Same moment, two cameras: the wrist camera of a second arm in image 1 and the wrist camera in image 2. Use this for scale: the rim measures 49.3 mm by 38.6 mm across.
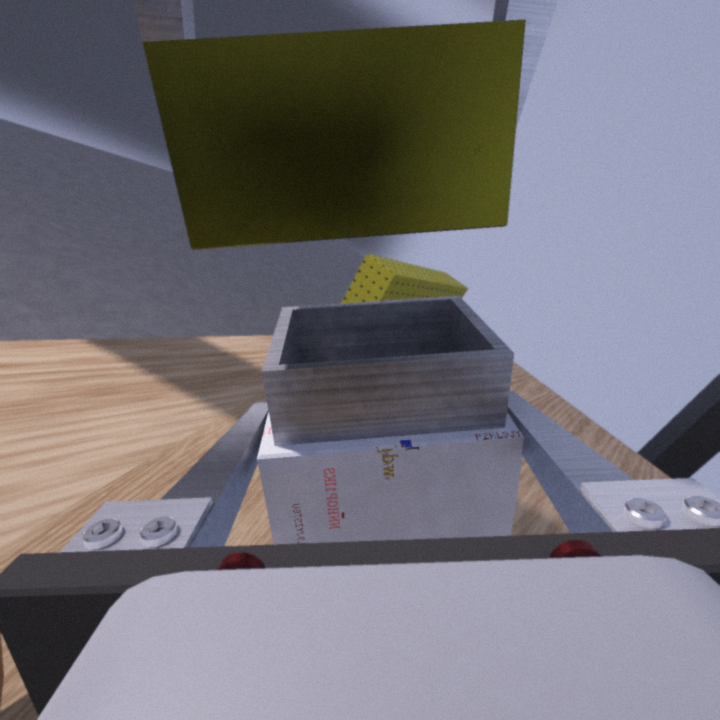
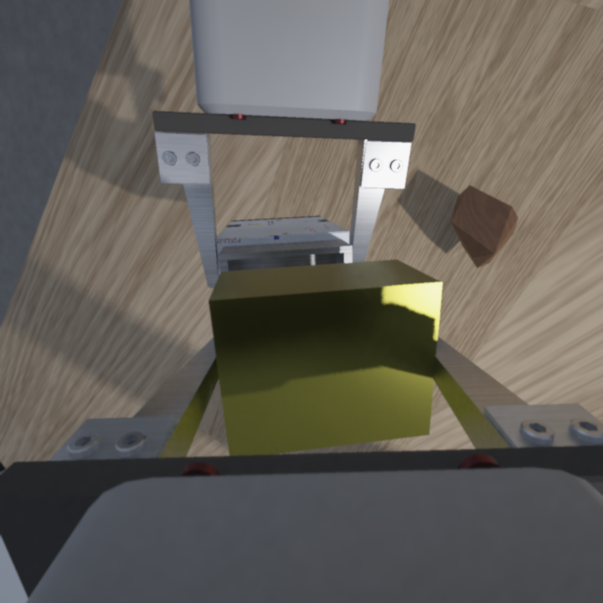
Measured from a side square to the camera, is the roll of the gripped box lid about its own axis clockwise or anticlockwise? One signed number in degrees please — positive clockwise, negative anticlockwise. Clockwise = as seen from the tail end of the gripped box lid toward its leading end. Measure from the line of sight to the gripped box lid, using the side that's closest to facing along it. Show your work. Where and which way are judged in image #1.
Across its leading end, its midline runs from (221, 230) to (469, 212)
Square to the camera, that would run from (222, 230) to (470, 212)
So it's rolled about 2° anticlockwise
Final answer: -2
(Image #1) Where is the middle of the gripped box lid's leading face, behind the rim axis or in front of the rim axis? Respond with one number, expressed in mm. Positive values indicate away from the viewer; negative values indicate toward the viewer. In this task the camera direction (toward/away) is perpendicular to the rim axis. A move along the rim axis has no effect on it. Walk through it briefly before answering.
Image #1: leading end at (346, 221), rim at (378, 326)
Image #2: leading end at (313, 330), rim at (289, 299)
Let g be the gap along the axis, d the offset away from image #1's camera, and s the offset to the right in image #1
s ≈ -6.3 mm
In image #1 it looks 23.1 mm out along the axis: 0.93 g + 0.36 d + 0.01 s = 23.1
In image #2 it looks 11.6 mm out along the axis: 0.31 g + 0.93 d - 0.21 s = 11.6
Solving: g = 23.7 mm, d = 3.2 mm
Final answer: 3.2
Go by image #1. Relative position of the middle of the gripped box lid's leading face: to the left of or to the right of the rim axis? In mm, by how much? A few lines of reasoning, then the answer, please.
Leading end at (346, 221), rim at (378, 326)
Gap along the axis ≈ 23.6 mm
Pushed straight on, it lands at (352, 323)
Its miss has a component of 26.2 px to the left
Scale that way ≈ 4.18 px/mm
Offset = 26.2 / 4.18 = 6.3 mm
Final answer: 6.3 mm left
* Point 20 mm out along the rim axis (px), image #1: (376, 239)
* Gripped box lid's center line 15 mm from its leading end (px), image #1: (341, 144)
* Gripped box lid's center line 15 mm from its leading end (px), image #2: (321, 350)
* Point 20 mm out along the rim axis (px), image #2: (293, 318)
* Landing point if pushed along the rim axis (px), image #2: (305, 307)
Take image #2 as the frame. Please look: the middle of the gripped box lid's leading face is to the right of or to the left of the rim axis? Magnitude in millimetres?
5.1 mm right
